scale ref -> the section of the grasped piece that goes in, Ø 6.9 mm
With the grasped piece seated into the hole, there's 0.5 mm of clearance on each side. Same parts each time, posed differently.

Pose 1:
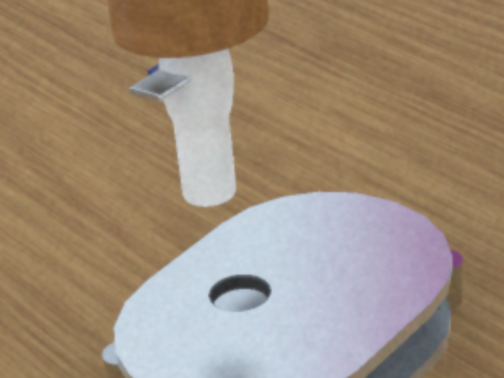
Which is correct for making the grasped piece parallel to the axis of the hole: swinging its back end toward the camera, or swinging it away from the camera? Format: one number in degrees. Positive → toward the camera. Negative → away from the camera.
+3
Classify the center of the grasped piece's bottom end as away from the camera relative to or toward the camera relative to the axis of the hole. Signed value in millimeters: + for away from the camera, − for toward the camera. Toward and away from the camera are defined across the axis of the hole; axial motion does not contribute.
+0.9
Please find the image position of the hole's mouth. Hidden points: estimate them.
(239, 292)
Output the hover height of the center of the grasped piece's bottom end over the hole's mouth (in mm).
15.6 mm

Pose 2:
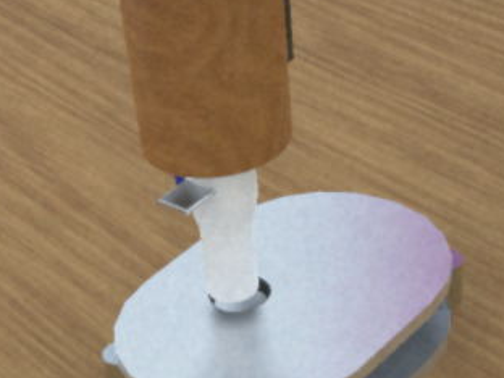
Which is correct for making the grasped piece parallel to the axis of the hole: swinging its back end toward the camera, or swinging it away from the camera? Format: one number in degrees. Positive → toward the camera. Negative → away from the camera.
0
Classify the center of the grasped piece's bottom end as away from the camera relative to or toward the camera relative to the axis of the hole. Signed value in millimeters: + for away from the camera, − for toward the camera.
-1.2
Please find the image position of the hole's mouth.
(239, 292)
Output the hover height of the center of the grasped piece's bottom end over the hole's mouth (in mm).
1.8 mm
